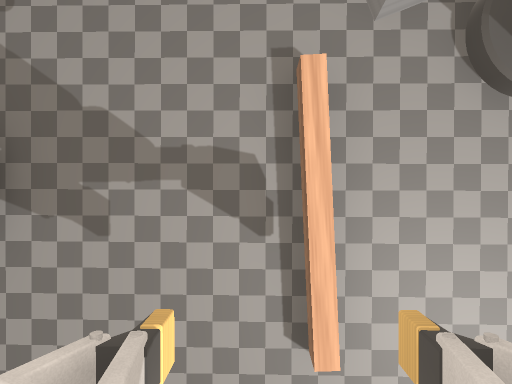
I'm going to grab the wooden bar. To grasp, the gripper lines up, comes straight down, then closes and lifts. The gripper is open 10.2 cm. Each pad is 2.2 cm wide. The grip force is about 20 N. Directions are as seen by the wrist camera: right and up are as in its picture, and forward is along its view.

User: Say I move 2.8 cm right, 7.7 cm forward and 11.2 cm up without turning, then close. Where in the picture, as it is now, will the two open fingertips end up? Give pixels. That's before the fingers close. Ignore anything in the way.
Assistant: (242, 125) and (389, 124)

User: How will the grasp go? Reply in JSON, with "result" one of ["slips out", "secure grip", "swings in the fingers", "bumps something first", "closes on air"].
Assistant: {"result": "secure grip"}

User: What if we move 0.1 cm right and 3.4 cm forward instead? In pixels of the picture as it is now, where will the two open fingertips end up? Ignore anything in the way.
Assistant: (190, 309) and (372, 310)

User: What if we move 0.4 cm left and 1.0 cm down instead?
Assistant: (165, 358) and (388, 360)

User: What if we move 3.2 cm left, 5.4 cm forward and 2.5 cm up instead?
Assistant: (145, 258) and (309, 258)

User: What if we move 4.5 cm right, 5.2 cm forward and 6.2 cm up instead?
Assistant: (267, 199) and (434, 198)
